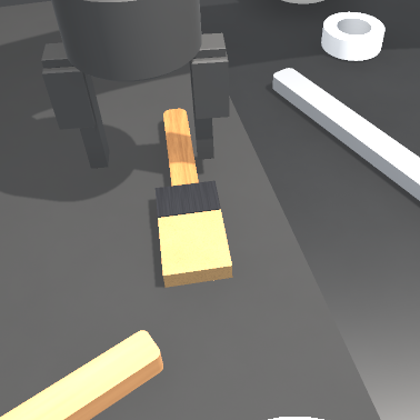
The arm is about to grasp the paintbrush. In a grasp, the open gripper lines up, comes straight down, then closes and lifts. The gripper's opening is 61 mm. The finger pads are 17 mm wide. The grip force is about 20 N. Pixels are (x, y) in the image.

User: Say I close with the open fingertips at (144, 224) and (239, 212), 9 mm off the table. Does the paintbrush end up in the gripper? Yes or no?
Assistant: Yes
